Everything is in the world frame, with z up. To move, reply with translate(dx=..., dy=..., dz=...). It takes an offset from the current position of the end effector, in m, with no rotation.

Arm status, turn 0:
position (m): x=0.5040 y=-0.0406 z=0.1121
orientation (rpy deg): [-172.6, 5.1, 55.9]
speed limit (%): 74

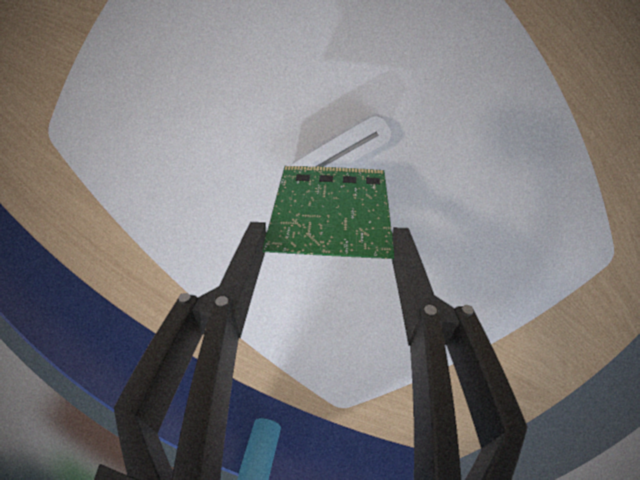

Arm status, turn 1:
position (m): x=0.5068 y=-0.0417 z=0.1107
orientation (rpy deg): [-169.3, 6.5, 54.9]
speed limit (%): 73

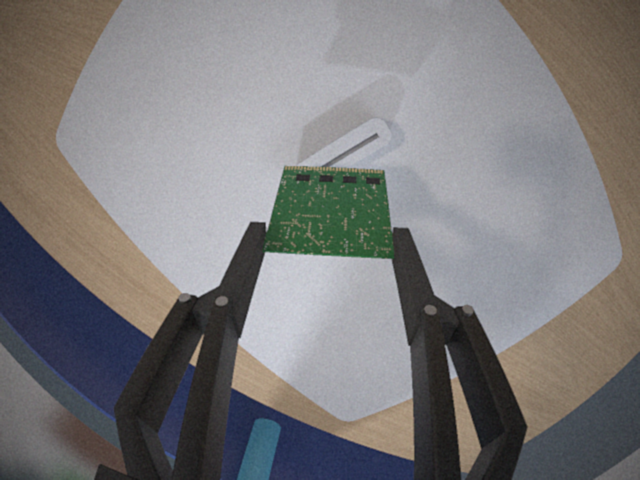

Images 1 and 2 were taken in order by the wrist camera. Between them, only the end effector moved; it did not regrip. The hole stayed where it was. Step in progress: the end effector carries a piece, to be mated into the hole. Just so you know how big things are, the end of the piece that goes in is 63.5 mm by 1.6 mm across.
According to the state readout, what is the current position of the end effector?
x=0.5068 y=-0.0417 z=0.1107

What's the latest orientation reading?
[-169.3, 6.5, 54.9]

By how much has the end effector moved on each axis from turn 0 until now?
x=0.0028 y=-0.0011 z=-0.0014
